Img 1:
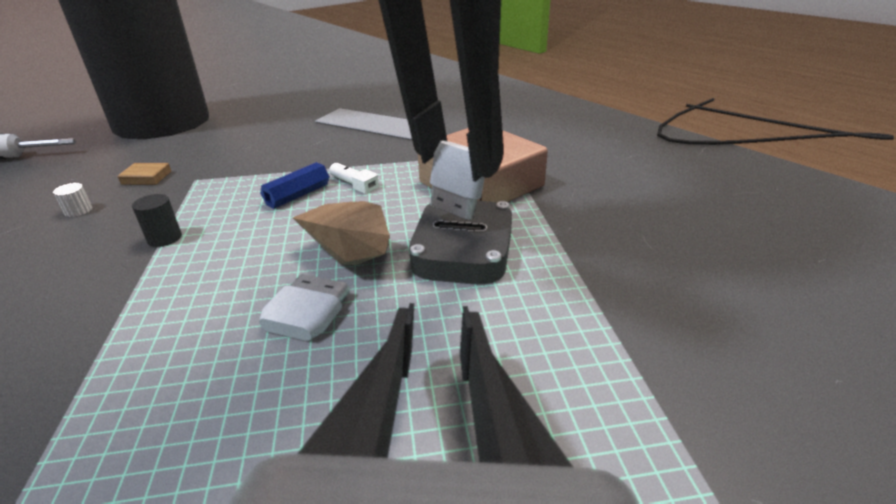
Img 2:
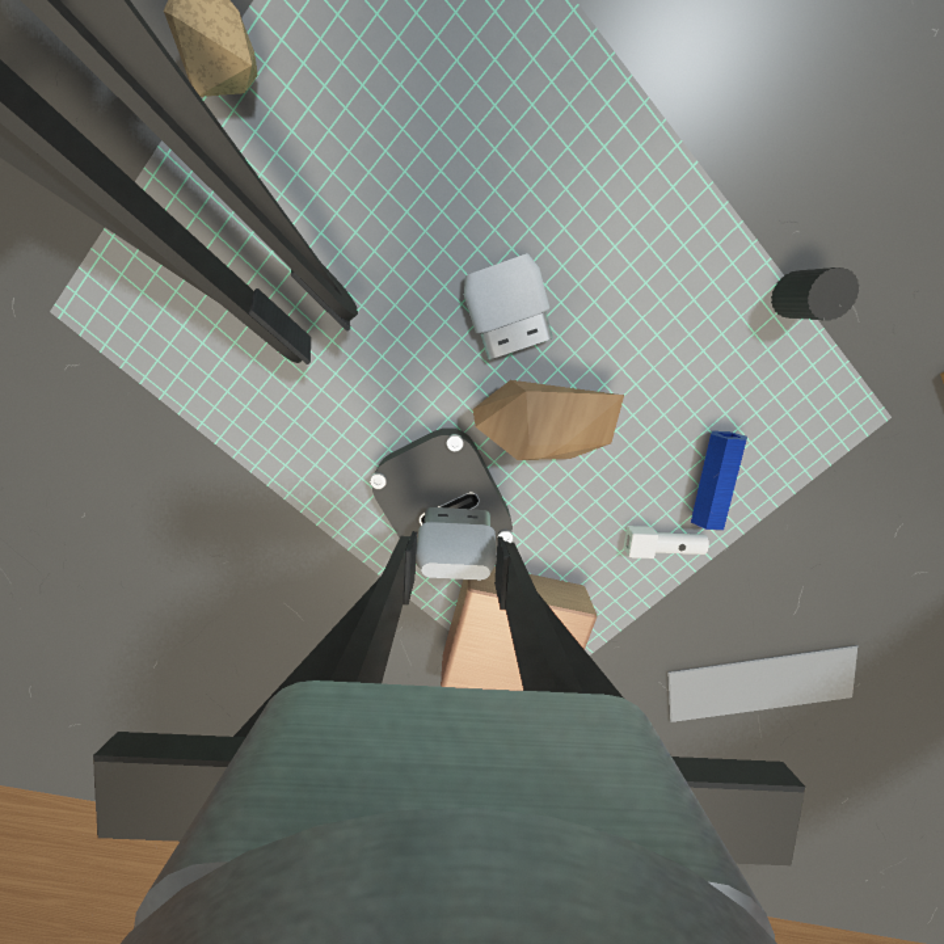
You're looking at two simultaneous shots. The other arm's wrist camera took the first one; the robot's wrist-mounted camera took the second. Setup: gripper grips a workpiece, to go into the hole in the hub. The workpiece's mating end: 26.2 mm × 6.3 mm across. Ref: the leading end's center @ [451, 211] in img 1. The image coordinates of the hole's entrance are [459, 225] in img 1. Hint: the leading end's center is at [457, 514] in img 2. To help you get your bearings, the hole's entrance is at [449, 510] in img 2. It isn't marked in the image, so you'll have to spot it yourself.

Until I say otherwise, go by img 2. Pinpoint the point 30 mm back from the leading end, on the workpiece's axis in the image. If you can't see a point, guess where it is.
[456, 567]
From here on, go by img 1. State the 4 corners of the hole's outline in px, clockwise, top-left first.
[435, 220], [486, 224], [485, 231], [432, 227]
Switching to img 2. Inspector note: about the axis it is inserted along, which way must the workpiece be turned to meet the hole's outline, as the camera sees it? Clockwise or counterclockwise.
counterclockwise
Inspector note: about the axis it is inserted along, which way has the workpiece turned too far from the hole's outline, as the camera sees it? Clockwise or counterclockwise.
clockwise
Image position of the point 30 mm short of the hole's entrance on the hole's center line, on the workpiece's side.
[447, 543]
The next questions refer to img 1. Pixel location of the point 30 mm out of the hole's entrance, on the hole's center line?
[459, 170]
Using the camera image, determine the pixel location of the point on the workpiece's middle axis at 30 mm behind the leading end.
[461, 150]
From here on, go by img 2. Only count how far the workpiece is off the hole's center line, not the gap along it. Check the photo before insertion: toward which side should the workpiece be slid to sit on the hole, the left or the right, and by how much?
The left, 3.5 mm
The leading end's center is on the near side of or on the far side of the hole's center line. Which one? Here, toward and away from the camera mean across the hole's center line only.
Near side
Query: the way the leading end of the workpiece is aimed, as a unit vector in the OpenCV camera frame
[0.00, -0.59, 0.81]
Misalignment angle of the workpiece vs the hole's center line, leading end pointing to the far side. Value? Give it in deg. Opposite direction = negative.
-16
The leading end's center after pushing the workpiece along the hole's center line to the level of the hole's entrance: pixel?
[457, 506]
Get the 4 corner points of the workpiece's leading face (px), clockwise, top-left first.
[425, 506], [490, 509], [488, 521], [425, 518]
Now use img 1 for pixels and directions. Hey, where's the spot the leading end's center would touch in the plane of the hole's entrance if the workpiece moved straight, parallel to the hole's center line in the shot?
[451, 225]
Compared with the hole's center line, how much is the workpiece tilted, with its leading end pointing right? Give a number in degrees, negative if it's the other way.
-10
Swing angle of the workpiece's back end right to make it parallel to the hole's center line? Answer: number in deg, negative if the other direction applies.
-10
